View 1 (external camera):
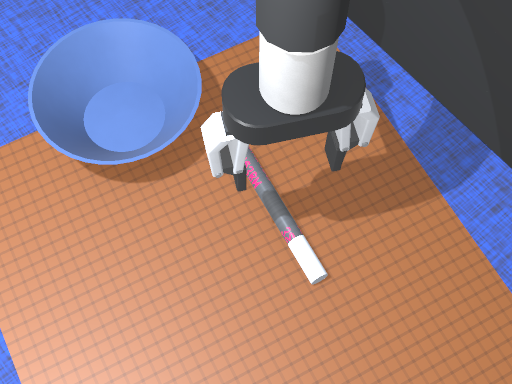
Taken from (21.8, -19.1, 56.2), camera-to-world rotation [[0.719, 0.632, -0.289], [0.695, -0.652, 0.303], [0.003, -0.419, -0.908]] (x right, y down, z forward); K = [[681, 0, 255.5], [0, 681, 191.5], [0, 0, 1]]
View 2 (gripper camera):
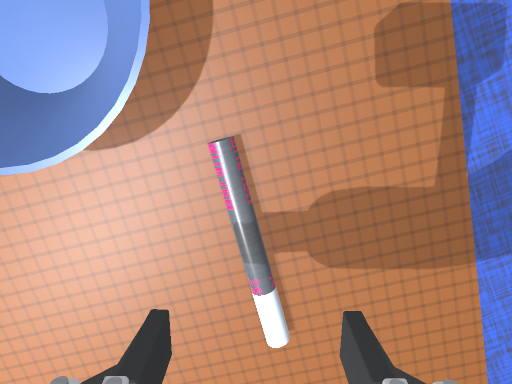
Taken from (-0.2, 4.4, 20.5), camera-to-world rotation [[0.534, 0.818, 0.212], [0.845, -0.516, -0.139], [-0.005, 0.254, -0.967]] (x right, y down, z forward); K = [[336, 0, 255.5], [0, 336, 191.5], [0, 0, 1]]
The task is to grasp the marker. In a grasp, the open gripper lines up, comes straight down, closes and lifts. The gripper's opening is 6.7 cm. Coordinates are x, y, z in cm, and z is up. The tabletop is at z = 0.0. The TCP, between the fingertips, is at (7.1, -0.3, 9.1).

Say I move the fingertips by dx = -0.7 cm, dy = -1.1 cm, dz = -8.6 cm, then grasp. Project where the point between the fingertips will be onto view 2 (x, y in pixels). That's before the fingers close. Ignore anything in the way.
(236, 243)

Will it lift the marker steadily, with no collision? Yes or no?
Yes
